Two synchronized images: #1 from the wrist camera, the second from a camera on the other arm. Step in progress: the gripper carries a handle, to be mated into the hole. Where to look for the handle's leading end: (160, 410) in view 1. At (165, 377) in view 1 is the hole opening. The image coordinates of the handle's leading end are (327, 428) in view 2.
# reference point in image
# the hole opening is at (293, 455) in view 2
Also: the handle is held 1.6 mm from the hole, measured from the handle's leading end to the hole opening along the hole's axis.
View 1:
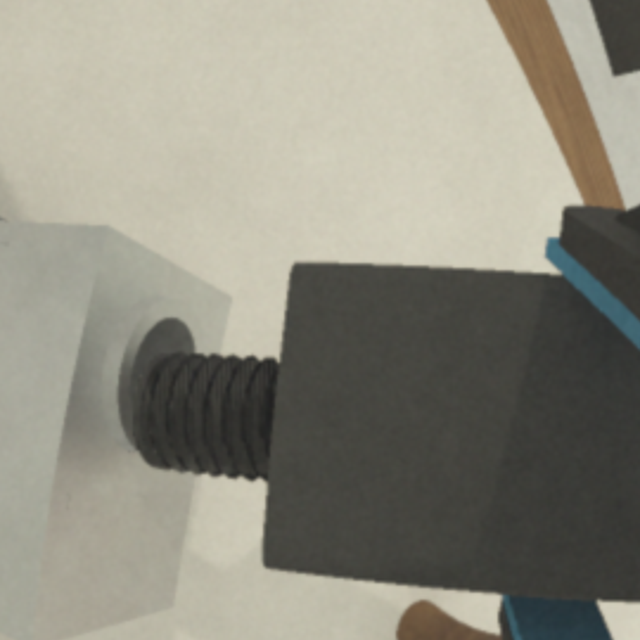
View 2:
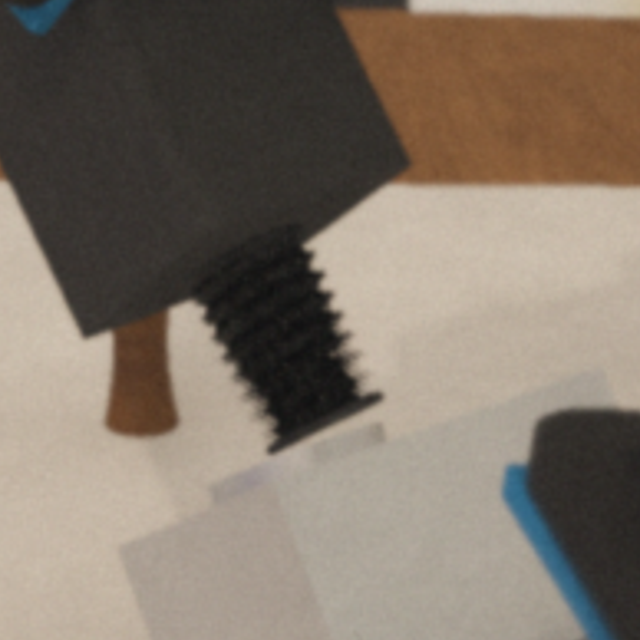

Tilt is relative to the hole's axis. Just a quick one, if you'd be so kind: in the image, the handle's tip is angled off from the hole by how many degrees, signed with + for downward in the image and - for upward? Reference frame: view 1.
+6°
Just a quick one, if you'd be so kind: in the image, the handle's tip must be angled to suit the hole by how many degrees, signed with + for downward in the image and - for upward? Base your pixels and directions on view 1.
-6°
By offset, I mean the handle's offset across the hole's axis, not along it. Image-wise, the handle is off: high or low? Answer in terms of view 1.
Low
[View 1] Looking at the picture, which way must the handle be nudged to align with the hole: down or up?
Up
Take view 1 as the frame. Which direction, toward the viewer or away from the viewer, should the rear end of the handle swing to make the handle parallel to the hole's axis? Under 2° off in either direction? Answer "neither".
neither
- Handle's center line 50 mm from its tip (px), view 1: (551, 441)
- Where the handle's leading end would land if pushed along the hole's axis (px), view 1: (151, 408)
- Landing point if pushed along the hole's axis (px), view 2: (331, 441)
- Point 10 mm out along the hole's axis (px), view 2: (263, 375)
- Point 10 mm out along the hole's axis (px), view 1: (228, 389)
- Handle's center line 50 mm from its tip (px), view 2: (138, 38)
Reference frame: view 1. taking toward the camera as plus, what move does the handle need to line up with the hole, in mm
-2.1 mm
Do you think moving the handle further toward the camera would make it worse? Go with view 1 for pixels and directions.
Yes
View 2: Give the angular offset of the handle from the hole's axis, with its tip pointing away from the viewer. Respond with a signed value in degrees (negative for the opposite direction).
3
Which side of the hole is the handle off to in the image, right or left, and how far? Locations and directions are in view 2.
Right, 4.8 mm
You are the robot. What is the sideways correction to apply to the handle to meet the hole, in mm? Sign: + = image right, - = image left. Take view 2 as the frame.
-4.8 mm
